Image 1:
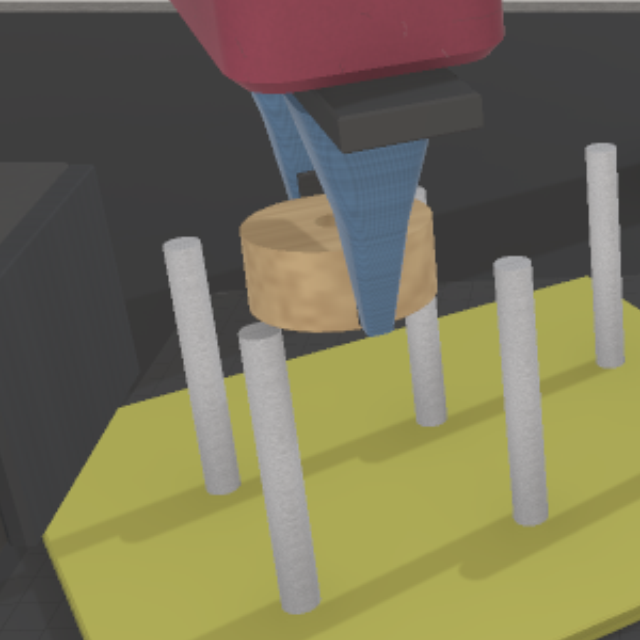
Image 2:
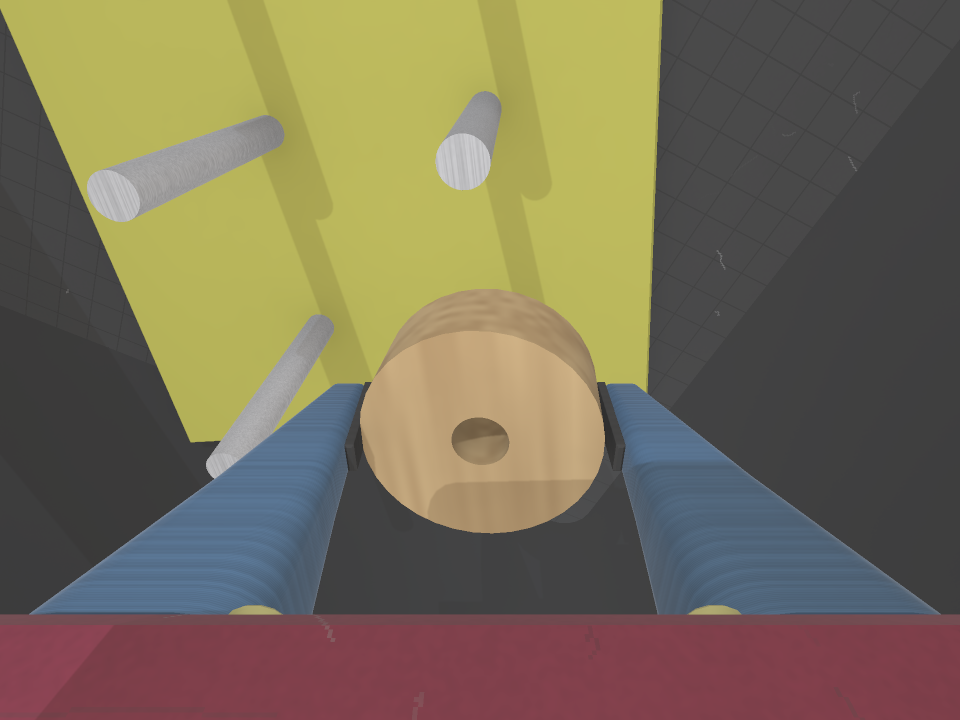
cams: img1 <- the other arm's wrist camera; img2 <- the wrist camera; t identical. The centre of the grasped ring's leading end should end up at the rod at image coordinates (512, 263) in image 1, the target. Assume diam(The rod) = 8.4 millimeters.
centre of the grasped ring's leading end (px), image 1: [344, 296]
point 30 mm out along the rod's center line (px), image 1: [502, 133]
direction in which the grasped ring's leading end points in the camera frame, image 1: [0.02, 0.94, 0.33]
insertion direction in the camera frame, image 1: [0.03, 0.93, 0.38]
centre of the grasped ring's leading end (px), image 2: [489, 386]
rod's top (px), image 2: [463, 162]
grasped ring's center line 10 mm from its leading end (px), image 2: [484, 418]
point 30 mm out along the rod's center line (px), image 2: [439, 219]
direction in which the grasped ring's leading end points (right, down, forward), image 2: [0.09, -0.46, 0.88]
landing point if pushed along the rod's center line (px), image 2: [489, 378]
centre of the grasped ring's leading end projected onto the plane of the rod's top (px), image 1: [346, 308]
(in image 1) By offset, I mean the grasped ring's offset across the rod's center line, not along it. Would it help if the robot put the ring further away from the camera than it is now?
Yes
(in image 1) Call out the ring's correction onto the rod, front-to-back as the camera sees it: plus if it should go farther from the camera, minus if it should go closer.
+15 mm
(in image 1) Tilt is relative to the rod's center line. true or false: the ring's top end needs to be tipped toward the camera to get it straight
true
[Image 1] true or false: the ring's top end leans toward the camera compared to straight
false
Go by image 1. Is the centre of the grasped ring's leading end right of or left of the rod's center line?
left
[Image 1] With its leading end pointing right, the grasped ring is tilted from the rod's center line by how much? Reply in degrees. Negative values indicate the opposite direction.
-1
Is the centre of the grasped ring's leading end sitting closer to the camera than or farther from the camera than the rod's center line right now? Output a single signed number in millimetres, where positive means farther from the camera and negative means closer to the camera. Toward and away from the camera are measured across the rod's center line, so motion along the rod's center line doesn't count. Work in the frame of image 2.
37
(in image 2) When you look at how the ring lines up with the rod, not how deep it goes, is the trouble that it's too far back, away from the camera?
Yes
